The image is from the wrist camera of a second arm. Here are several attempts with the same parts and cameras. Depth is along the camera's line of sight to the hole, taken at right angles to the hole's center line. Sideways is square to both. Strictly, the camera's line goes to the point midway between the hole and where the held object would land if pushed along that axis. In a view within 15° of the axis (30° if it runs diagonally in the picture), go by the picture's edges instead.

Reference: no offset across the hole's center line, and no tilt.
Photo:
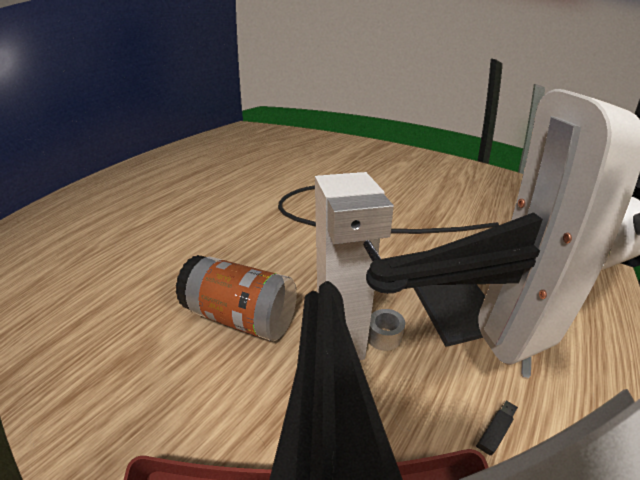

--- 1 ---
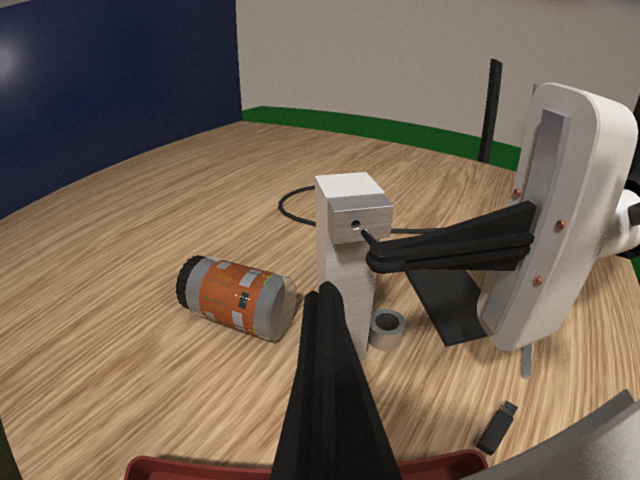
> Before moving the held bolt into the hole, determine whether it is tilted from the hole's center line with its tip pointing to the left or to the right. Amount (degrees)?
4 degrees left
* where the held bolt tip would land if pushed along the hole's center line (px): x=358, y=223
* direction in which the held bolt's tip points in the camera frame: [-0.24, -0.46, 0.85]

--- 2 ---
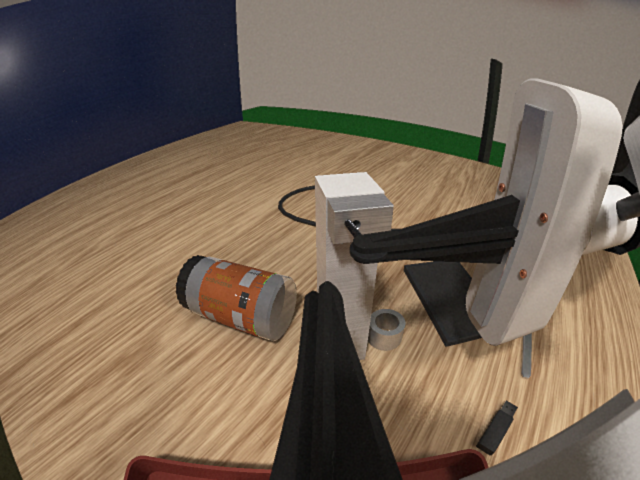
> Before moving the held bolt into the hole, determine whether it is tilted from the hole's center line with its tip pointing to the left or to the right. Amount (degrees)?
5 degrees left
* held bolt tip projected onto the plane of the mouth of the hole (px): x=347, y=222
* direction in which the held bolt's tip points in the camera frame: [-0.29, -0.51, 0.81]

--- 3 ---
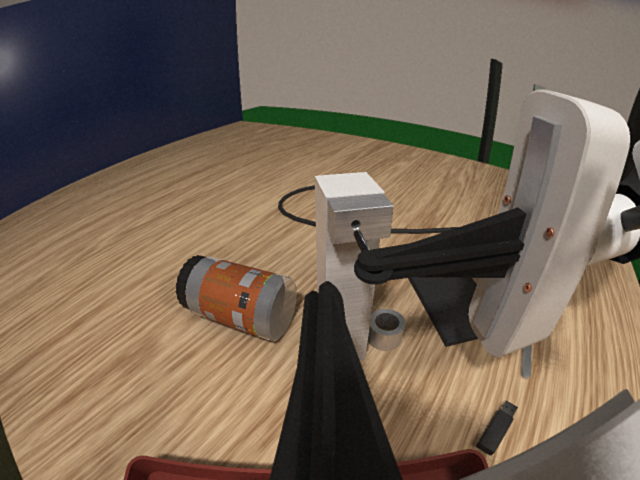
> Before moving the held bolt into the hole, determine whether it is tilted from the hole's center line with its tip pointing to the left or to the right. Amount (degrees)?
3 degrees right
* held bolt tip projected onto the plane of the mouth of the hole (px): x=352, y=225
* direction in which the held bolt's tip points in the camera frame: [-0.19, -0.61, 0.77]

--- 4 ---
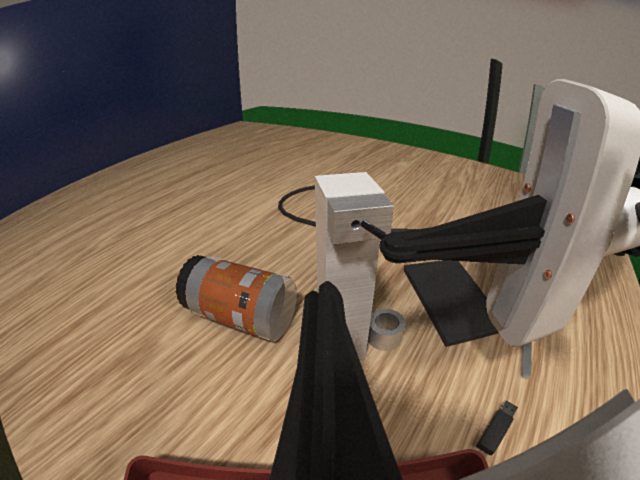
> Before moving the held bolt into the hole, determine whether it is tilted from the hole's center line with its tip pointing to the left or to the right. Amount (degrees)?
17 degrees left
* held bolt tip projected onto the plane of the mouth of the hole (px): x=359, y=217
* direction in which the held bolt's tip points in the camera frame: [-0.50, -0.43, 0.75]

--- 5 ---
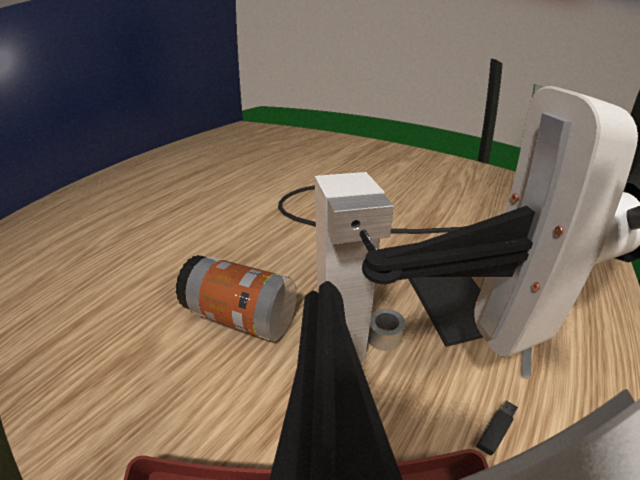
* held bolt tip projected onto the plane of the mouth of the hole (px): x=355, y=221
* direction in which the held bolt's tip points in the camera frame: [-0.21, -0.59, 0.78]

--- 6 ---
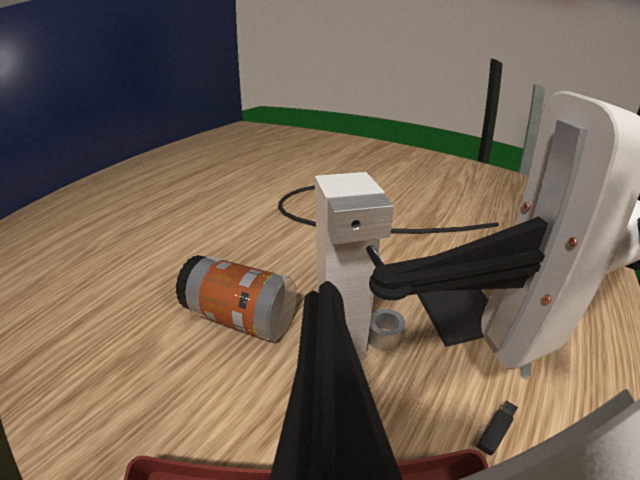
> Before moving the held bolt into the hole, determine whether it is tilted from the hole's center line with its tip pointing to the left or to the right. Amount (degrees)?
0 degrees
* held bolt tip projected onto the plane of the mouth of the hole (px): x=355, y=224
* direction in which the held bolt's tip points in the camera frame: [-0.20, -0.53, 0.83]

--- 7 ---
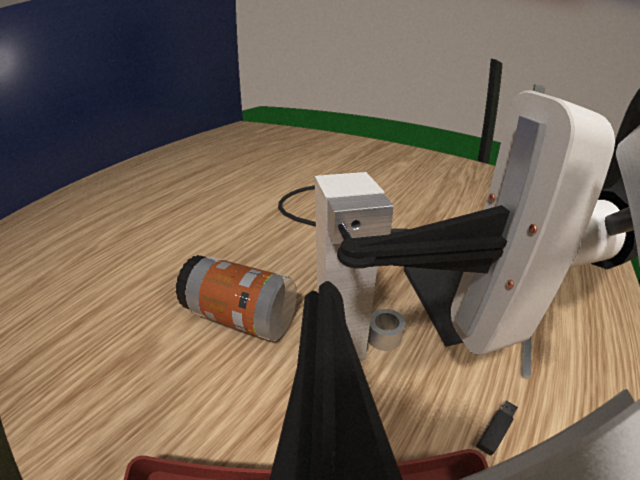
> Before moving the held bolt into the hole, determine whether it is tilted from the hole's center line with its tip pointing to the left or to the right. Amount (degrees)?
0 degrees
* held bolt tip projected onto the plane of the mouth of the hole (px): x=340, y=225
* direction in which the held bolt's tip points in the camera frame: [-0.20, -0.52, 0.83]
